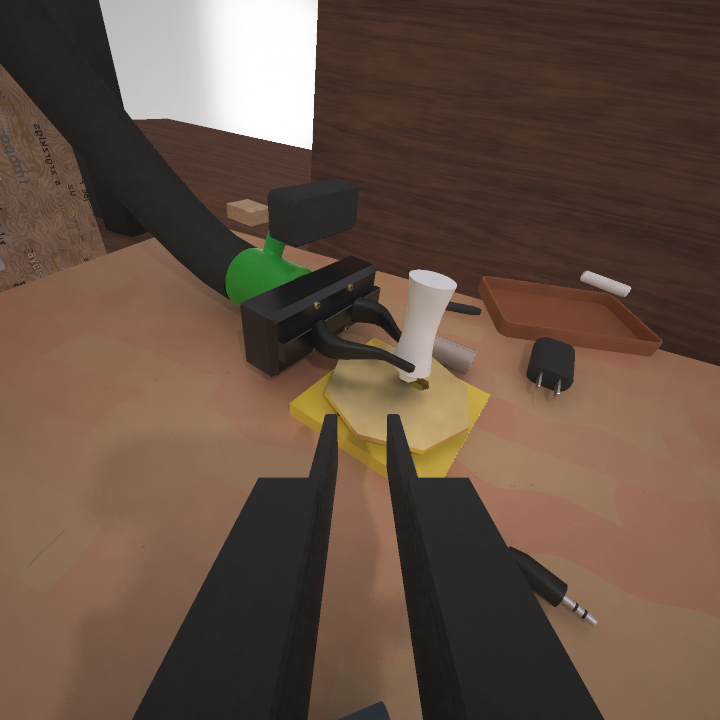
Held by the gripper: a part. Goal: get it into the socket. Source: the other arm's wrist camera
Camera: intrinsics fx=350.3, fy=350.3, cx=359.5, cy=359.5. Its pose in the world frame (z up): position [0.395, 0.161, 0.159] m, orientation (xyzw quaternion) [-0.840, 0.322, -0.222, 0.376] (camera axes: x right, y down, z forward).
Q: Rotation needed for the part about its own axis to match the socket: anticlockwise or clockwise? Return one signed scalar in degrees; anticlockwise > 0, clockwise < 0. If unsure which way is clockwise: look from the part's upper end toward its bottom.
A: 1
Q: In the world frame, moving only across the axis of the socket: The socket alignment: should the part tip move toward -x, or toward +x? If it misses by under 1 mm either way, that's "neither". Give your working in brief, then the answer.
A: Move to the right ≈ 8.2 mm, along [0.45, -0.89, 0.00]
Move away from the viewer ≈ -0.3 mm, along [0.89, 0.45, 0.00]
x: 8.2 × 0.45 + -0.3 × 0.89 = 3.4 mm
Final answer: +x
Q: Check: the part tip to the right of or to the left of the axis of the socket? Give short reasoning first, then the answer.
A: Bottom at [407, 376], socket at [419, 383]
Gap along the axis ≈ 2.4 mm
Pushed straight in, it lands at [407, 379]
Its miss has a component of 13.2 px to the left
Scale that way ≈ 1.62 px/mm
Offset = 13.2 / 1.62 = 8.1 mm
Final answer: left
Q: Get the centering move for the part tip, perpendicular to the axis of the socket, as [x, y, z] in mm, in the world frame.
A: [3.4, -7.4, 0.0]
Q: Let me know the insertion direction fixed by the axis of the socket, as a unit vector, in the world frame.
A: [0.00, 0.00, -1.00]
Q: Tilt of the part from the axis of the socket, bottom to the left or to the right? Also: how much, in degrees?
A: right, 1 degree
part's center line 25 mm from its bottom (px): [416, 343]
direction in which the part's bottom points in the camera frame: [-0.11, 0.79, 0.60]
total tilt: 2 degrees
